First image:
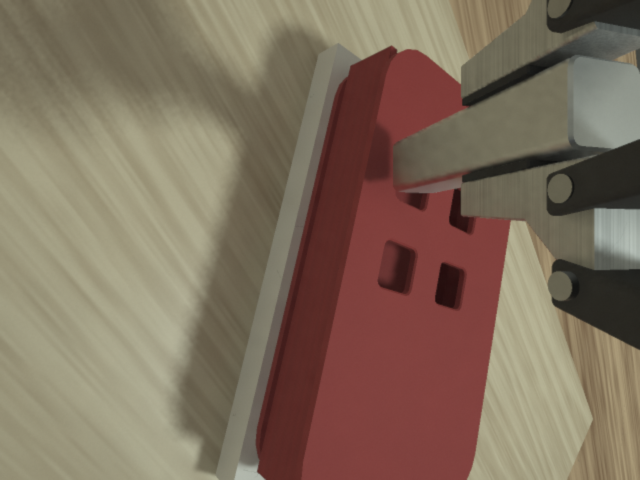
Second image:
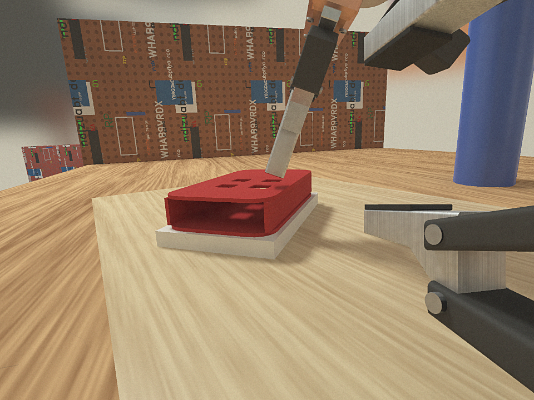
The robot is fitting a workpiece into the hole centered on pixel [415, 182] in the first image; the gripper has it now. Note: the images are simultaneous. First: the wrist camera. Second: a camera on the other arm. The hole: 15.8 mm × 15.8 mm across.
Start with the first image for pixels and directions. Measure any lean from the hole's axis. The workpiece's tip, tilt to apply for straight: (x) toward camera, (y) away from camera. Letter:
x
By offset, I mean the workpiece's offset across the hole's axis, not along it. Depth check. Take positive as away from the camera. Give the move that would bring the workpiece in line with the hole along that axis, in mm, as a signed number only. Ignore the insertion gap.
+11
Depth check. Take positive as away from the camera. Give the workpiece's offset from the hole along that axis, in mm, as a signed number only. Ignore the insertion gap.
-11
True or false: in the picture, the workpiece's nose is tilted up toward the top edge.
False
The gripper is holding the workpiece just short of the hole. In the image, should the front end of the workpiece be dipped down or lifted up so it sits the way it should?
up
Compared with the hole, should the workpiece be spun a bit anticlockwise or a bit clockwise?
clockwise
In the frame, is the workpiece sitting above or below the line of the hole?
Above
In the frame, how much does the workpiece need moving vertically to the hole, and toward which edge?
5 mm, toward the bottom edge
